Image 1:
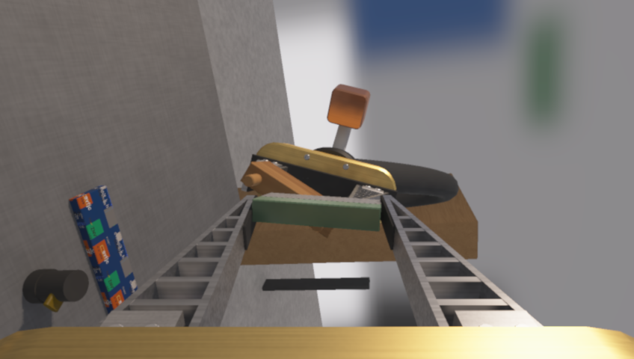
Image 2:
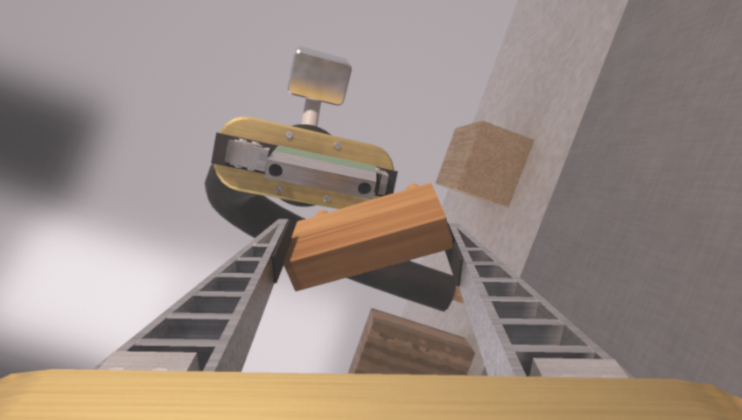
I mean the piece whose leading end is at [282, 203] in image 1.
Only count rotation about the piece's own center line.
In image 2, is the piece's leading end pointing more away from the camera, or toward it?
away
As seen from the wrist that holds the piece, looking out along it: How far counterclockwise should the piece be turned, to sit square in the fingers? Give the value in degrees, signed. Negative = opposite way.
-18.3
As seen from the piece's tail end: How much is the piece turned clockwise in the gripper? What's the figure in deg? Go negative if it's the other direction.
-18.3
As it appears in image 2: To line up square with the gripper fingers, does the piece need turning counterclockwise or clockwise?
clockwise
